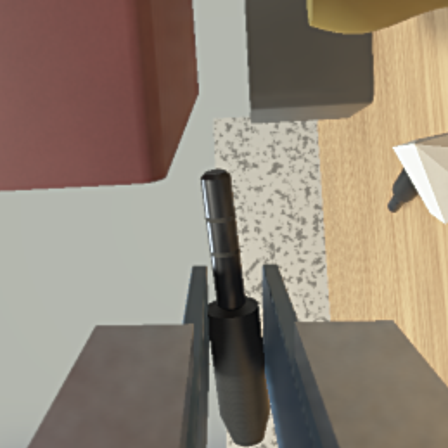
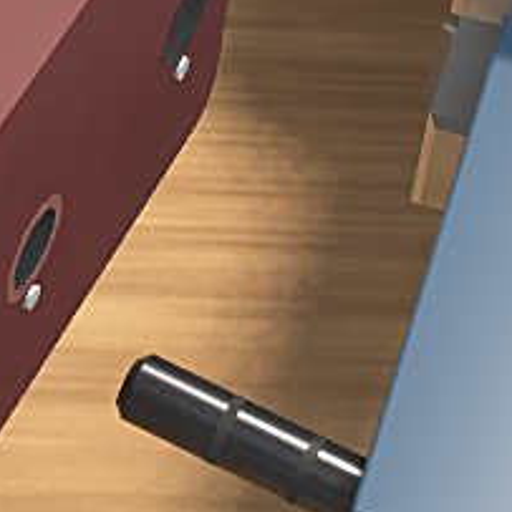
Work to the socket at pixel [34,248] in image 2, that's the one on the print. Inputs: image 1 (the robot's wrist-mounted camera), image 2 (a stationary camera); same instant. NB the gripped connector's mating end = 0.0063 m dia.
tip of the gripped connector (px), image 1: (214, 171)
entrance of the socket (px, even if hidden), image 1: (85, 143)
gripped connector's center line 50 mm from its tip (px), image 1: (242, 388)
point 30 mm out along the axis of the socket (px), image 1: (100, 271)
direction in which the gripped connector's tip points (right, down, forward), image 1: [-0.12, -0.95, -0.29]
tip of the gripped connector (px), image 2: (127, 381)
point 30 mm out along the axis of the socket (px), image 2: (396, 411)
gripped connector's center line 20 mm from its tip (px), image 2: (338, 485)
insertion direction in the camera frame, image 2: [-0.87, -0.40, 0.30]
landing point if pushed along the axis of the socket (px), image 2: (73, 356)
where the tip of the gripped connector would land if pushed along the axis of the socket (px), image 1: (213, 146)
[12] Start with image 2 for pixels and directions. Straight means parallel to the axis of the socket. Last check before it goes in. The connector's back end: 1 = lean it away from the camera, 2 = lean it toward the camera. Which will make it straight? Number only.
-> 2
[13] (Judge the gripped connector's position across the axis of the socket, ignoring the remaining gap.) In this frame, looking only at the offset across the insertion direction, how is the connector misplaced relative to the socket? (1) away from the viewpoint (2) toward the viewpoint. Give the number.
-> 1
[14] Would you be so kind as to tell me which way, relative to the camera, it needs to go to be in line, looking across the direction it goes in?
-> Toward the camera
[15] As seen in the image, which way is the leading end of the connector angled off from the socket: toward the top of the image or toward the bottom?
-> top
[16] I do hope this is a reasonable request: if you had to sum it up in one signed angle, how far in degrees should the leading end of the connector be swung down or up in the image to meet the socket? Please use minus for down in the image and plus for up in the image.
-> -2°
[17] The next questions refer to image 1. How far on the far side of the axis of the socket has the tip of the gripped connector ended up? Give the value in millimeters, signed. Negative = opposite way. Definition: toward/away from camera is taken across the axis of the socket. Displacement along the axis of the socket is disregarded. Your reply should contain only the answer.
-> -14.5
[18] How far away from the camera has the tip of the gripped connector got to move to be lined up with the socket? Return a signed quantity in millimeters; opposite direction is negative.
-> 14.5
